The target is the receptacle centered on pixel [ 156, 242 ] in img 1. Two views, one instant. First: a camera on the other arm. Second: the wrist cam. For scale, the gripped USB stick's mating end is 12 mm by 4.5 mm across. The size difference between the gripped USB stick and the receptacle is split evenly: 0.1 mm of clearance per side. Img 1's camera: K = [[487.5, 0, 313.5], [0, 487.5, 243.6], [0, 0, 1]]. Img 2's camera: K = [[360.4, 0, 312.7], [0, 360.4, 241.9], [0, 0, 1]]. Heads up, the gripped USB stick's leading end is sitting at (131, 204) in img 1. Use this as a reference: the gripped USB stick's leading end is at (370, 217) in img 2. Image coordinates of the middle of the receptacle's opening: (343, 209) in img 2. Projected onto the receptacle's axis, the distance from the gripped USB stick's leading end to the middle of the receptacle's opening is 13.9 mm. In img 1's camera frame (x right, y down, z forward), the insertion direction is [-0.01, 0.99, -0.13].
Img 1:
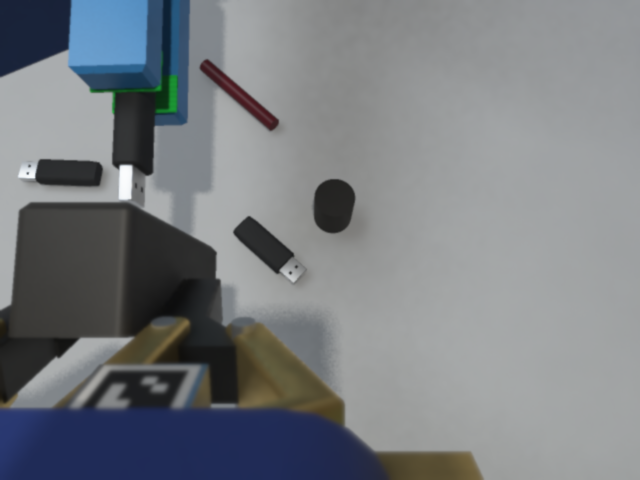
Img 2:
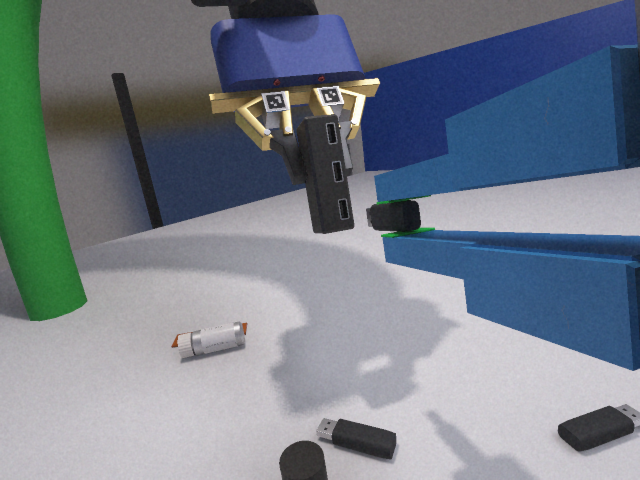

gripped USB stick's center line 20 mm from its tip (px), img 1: (133, 147)
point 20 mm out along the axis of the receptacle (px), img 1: (159, 180)
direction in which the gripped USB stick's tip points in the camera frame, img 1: [0.02, 0.99, -0.15]
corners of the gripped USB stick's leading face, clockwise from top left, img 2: (365, 208), (372, 207), (374, 226), (368, 227)
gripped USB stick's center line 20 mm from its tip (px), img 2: (384, 216)
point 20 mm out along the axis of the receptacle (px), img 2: (354, 207)
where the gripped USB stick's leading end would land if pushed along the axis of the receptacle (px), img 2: (362, 218)
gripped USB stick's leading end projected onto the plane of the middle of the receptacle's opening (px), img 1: (129, 244)
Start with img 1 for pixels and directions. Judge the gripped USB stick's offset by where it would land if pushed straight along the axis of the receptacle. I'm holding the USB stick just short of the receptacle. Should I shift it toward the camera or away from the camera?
I should shift it toward the camera.
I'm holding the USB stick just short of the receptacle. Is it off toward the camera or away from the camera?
It's off away from the camera.
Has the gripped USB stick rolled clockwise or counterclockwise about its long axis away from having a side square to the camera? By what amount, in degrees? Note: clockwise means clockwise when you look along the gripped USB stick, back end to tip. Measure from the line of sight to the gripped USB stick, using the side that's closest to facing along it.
22 deg clockwise
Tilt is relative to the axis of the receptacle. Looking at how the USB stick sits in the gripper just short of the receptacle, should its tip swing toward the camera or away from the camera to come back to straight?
Its tip should swing 2° away from the camera.
